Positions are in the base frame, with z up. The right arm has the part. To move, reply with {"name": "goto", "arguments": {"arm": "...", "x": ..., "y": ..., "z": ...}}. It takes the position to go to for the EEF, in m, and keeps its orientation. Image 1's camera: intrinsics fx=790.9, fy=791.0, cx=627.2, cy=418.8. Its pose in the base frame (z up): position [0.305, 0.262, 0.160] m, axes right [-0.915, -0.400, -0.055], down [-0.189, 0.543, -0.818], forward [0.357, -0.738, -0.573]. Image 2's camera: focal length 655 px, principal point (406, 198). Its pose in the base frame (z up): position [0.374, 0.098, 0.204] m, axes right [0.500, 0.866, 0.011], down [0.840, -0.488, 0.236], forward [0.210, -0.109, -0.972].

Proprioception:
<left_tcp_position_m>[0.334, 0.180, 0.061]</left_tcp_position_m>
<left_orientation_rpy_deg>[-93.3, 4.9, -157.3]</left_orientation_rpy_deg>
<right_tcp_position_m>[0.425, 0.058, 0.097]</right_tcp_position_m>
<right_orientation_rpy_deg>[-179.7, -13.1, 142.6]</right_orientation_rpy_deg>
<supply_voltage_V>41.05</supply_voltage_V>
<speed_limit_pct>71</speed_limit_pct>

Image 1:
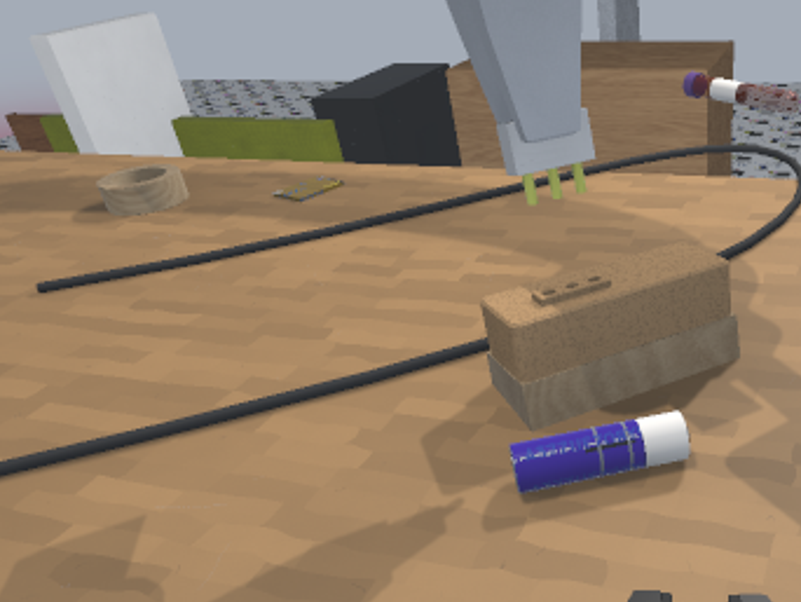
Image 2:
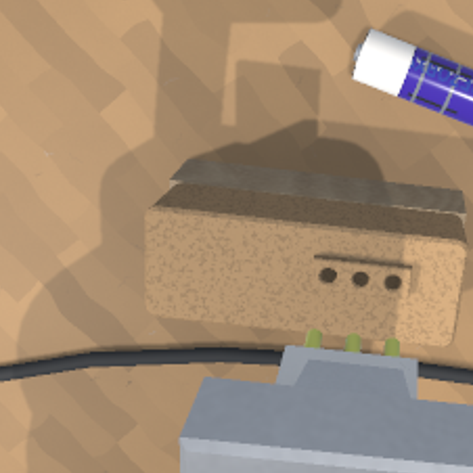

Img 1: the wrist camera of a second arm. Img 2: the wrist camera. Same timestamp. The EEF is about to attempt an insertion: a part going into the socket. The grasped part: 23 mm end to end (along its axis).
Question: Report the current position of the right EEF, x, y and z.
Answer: [0.425, 0.058, 0.097]
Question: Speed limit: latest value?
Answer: 71%
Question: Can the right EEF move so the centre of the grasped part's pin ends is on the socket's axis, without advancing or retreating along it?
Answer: {"name": "goto", "arguments": {"arm": "right", "x": 0.425, "y": 0.058, "z": 0.097}}
